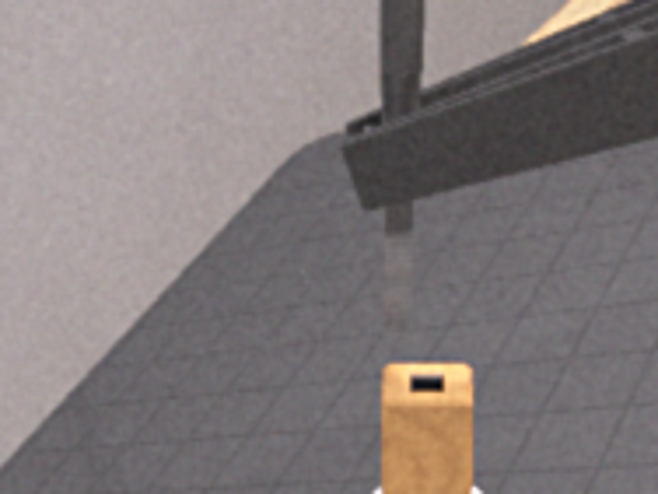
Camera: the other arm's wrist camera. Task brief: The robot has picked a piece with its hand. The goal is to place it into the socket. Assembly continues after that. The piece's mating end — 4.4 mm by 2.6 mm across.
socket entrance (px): x=426, y=382
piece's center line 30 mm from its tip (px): x=402, y=9
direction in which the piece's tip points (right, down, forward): [-0.03, 0.92, 0.39]
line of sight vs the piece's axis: 73 deg
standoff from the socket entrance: 6.8 mm
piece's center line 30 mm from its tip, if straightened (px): x=393, y=10
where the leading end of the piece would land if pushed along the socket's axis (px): x=397, y=394

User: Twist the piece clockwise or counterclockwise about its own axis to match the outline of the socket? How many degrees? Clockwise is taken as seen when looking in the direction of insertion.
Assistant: Can't tell exactly from this view: probably between 27 deg clockwise and 10 deg counterclockwise. I'd look again from closer, or from another side.

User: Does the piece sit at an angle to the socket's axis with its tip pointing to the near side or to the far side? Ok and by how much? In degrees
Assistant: near side, 2 deg

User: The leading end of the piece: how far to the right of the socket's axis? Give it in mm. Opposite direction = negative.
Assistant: -3.0

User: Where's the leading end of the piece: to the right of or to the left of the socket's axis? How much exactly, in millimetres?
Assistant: left, 3.0 mm

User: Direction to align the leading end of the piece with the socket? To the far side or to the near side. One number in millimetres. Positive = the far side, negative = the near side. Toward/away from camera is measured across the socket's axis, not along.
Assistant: 3.3

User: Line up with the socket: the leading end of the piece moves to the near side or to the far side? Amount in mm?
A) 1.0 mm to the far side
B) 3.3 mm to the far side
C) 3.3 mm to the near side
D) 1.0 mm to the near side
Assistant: B

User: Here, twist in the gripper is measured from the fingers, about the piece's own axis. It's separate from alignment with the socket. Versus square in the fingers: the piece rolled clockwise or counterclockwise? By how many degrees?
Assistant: Can't tell exactly from this view: somewhere between 16 deg clockwise and 20 deg counterclockwise. A closer look or another angle would help.

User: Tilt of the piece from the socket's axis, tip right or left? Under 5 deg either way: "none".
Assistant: none

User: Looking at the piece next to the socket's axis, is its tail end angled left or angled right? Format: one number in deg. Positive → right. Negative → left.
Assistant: 1

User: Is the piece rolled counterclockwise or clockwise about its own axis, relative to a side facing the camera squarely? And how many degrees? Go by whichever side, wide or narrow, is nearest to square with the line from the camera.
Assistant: Can't tell exactly from this view: probably between 14 deg clockwise and 23 deg counterclockwise. A closer look or another angle would help.
